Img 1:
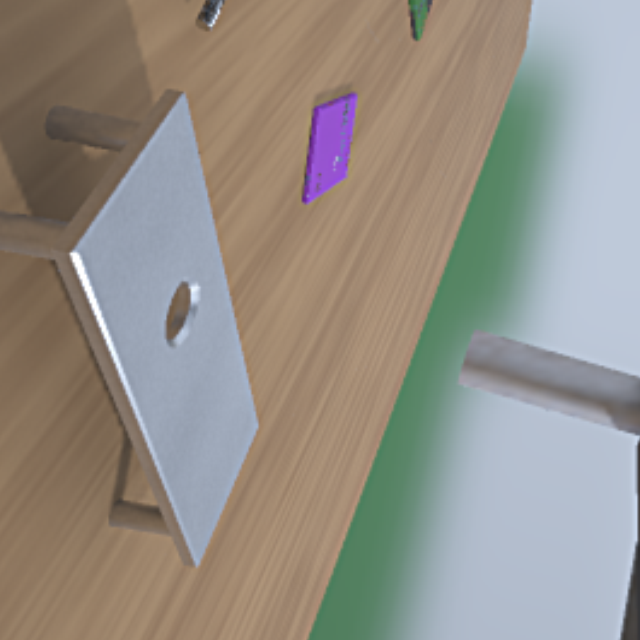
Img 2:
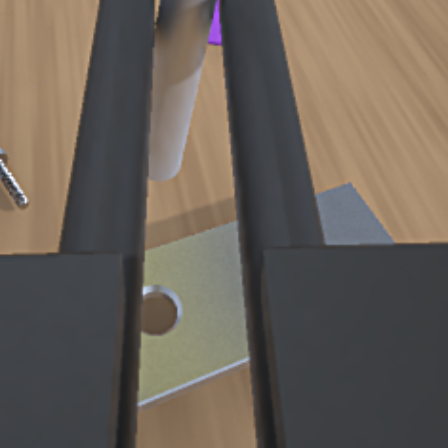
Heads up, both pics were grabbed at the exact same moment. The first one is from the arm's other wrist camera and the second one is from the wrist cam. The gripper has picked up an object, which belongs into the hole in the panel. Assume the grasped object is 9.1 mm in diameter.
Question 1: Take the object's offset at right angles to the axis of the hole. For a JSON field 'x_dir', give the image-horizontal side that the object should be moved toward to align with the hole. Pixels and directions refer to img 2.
right
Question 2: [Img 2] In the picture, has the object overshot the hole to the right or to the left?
It has overshot to the left.
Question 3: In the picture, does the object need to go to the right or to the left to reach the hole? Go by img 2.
It needs to go to the right.
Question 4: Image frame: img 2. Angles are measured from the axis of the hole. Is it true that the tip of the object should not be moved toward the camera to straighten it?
No
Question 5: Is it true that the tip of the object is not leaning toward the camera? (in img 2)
Yes
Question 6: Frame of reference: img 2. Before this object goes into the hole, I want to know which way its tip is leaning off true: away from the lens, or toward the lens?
Away from the lens
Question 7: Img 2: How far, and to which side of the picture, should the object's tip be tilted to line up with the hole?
5.7° to the right
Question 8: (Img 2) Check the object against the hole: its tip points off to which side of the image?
Left
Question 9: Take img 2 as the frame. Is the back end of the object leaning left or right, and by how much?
Right, 5.7°
